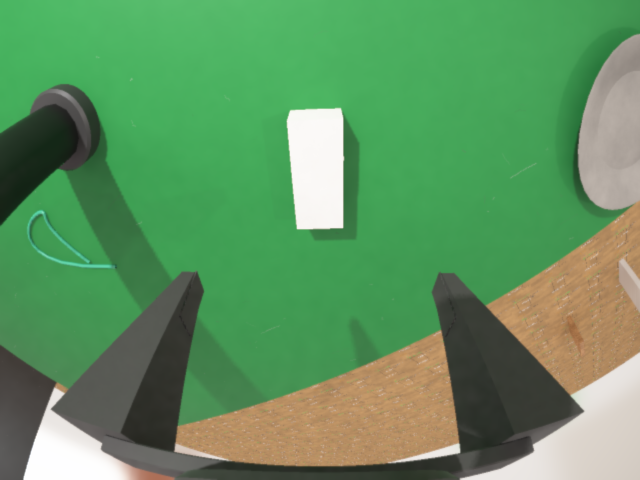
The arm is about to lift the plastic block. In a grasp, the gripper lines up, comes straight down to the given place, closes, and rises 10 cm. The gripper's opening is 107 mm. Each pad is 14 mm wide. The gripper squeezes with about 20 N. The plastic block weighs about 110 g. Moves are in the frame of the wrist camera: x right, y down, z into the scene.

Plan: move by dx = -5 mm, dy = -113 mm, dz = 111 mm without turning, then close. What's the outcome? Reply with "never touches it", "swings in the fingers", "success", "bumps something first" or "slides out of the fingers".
success

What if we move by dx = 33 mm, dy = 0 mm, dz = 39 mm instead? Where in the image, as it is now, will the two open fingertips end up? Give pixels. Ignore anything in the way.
(281, 273) and (462, 272)

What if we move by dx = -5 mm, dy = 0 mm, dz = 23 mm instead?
(208, 275) and (411, 276)

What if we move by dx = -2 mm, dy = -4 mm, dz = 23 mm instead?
(213, 267) and (417, 268)

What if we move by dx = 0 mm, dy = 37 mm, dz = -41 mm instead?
(169, 394) and (465, 395)

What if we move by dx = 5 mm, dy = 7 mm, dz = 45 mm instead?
(237, 283) and (416, 284)

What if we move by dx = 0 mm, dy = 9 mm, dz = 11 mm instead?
(209, 296) and (426, 297)

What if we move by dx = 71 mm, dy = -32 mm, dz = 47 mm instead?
(348, 217) and (507, 221)
